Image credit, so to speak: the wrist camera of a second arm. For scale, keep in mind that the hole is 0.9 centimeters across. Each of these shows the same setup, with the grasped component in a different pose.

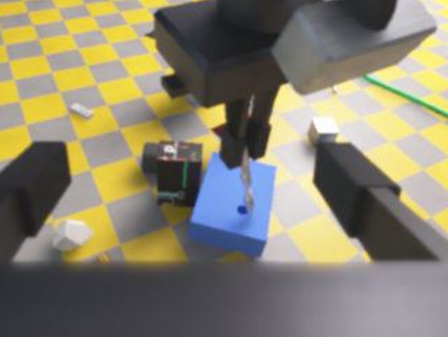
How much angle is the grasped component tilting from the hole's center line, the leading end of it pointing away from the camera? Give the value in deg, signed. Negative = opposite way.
-18
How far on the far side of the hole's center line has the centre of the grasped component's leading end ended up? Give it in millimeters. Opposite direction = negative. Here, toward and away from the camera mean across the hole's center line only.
-5.7

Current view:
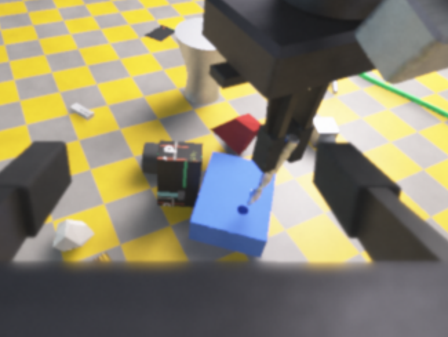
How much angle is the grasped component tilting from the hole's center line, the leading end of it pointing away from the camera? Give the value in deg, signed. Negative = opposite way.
0
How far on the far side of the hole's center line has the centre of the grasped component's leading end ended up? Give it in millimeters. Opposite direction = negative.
1.8

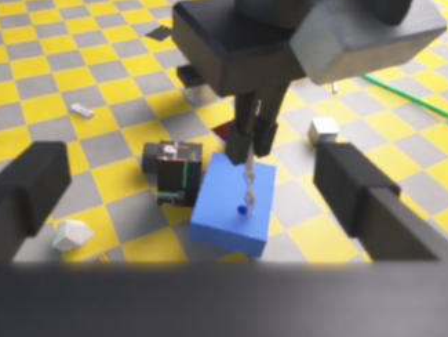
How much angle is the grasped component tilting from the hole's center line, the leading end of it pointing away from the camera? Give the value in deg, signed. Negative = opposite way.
-21
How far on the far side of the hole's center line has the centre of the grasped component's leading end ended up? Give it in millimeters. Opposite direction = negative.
-3.1

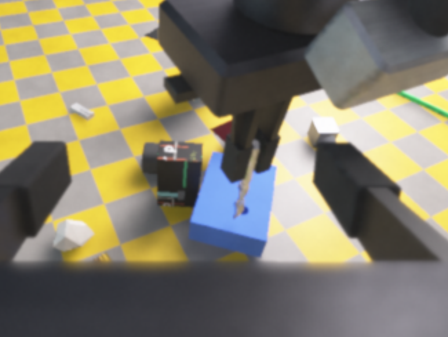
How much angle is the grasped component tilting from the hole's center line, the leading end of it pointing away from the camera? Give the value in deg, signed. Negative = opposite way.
0
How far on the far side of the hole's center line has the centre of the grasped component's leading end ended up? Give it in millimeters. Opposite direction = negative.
-12.6

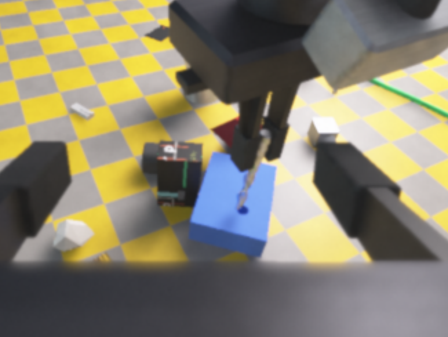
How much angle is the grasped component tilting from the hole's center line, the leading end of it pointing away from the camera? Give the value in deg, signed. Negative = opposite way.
-4
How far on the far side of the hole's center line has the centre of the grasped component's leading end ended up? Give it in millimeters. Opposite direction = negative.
-2.8
